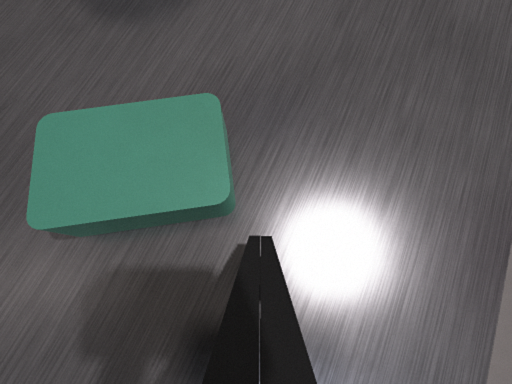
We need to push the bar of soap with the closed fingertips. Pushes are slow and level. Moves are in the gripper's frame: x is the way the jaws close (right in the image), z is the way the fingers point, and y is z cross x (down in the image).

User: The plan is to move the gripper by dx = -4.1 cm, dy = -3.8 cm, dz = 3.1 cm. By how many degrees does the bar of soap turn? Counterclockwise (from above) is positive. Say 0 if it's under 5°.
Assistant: 31
